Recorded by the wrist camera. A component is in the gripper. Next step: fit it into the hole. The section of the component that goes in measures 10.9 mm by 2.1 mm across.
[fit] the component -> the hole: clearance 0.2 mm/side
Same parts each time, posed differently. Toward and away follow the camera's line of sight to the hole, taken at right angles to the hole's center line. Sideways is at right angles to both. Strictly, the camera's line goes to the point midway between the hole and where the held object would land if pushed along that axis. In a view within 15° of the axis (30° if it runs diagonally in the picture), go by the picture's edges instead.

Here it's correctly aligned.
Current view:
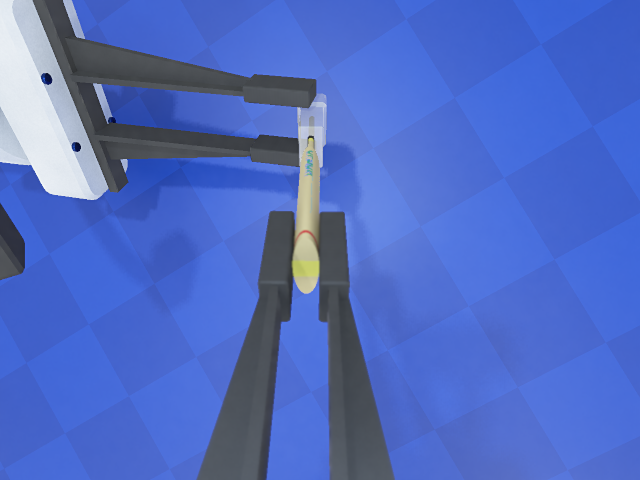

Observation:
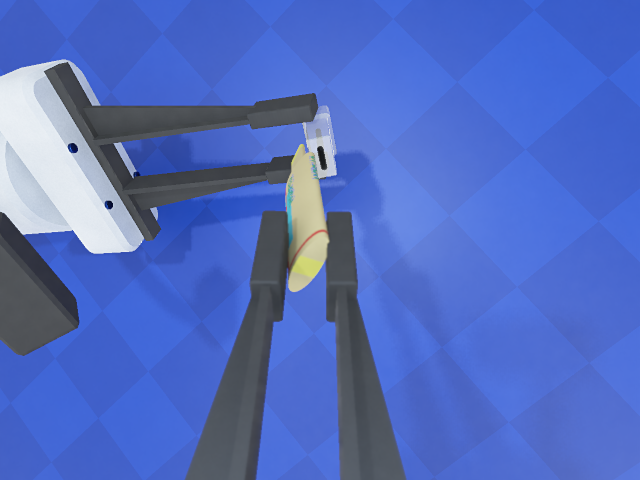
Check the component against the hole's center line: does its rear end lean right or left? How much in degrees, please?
right, 2.2 degrees

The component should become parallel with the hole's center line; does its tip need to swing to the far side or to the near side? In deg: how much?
far side, 0.7 degrees

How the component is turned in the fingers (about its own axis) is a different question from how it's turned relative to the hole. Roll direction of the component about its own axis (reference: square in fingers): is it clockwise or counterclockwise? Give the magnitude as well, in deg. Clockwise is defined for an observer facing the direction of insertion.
clockwise, 25.5 degrees

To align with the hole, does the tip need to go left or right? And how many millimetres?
right, 10 mm
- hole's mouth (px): (322,158)

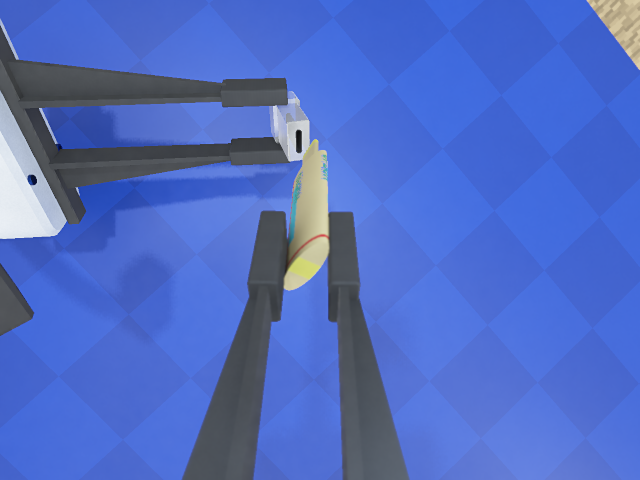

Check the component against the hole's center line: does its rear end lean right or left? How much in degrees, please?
left, 15.8 degrees

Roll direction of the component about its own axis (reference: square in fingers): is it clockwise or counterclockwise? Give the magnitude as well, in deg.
clockwise, 31.1 degrees

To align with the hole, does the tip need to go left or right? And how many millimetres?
left, 3 mm
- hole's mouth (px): (298,141)

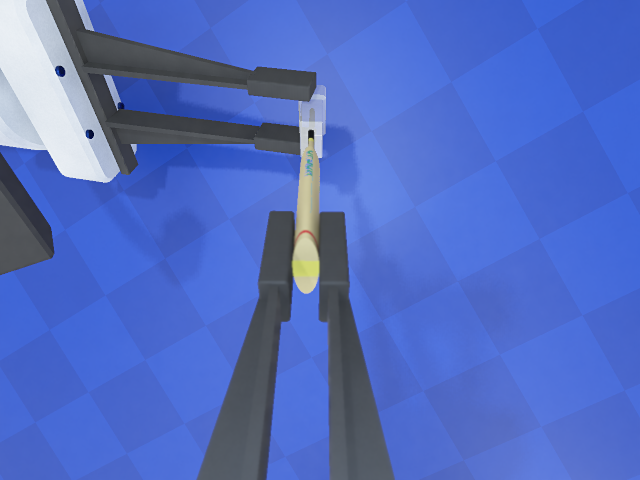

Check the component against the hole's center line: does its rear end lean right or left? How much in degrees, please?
0.0 degrees

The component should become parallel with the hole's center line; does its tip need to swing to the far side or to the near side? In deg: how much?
near side, 5.4 degrees

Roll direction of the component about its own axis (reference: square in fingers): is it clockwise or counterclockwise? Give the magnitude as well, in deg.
0.0 degrees

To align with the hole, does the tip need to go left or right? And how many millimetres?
0 mm
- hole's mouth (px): (311,140)

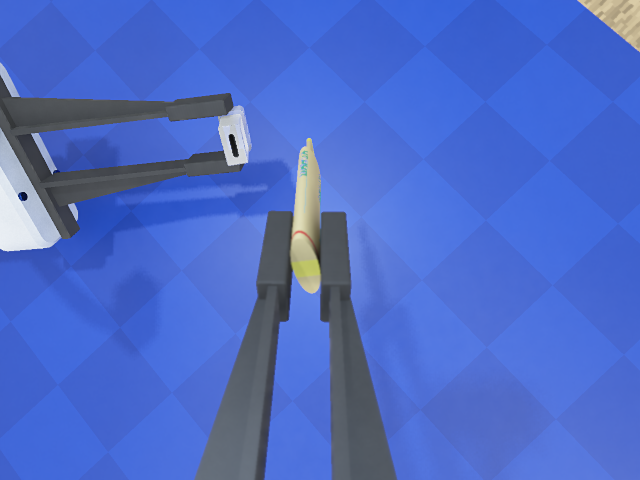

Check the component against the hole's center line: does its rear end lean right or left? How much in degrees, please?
left, 9.7 degrees

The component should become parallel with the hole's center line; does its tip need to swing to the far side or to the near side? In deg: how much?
far side, 9.4 degrees

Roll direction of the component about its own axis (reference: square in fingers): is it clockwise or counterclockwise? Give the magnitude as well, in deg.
counterclockwise, 9.9 degrees

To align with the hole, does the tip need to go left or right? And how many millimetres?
left, 34 mm
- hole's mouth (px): (233,145)

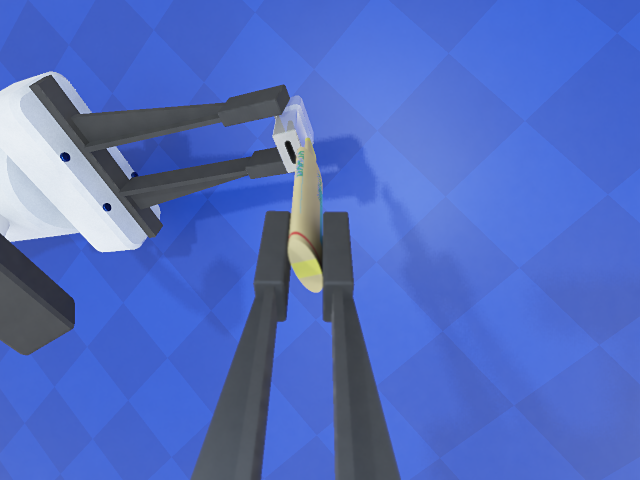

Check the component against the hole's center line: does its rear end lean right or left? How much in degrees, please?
0.0 degrees

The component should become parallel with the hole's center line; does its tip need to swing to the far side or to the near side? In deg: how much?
0.0 degrees

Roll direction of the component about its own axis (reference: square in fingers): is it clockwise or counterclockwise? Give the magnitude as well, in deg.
counterclockwise, 17.2 degrees

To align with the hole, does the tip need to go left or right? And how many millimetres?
left, 8 mm
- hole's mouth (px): (291,152)

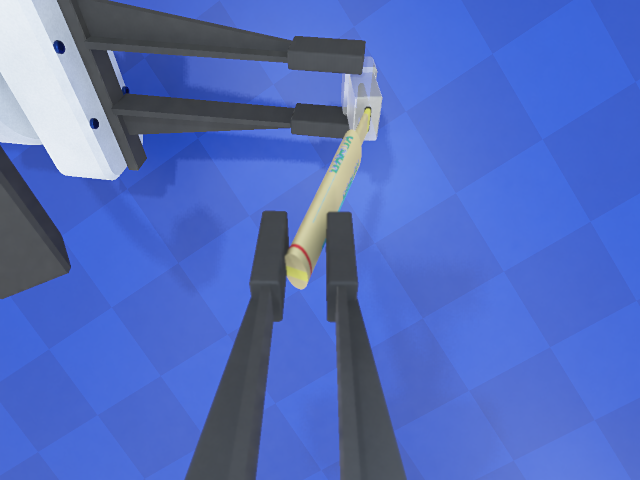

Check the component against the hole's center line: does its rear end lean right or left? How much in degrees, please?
left, 26.7 degrees

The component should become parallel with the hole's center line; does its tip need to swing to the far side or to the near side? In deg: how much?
far side, 2.9 degrees

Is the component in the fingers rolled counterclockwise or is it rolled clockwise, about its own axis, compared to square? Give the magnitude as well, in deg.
counterclockwise, 2.4 degrees

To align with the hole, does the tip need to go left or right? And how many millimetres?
left, 1 mm
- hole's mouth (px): (366,120)

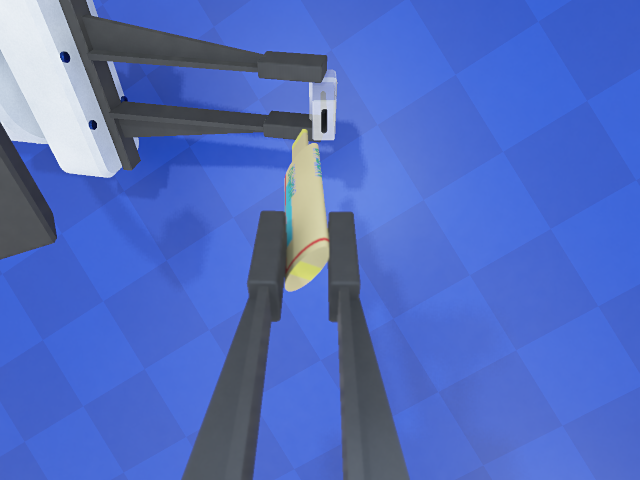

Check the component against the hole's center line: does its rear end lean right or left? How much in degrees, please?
right, 2.5 degrees

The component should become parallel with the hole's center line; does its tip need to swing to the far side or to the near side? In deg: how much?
far side, 3.2 degrees

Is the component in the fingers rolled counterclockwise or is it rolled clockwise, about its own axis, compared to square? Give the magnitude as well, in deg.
clockwise, 31.3 degrees

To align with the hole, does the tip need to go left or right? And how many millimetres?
right, 11 mm
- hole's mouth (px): (324,121)
